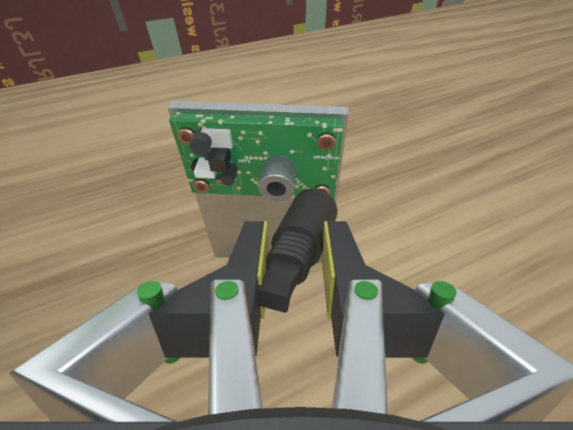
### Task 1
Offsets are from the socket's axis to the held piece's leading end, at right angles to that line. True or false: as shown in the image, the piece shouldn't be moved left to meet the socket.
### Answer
False
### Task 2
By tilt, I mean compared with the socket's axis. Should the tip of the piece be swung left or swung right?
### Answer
It should be swung left.
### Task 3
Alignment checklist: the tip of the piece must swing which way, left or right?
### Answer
left
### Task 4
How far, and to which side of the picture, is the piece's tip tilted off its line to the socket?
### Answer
13° to the right
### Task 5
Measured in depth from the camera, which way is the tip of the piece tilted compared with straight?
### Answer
Away from the camera
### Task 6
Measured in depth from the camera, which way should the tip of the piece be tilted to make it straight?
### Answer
Toward the camera
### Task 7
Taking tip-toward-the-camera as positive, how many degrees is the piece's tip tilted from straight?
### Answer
-18 degrees
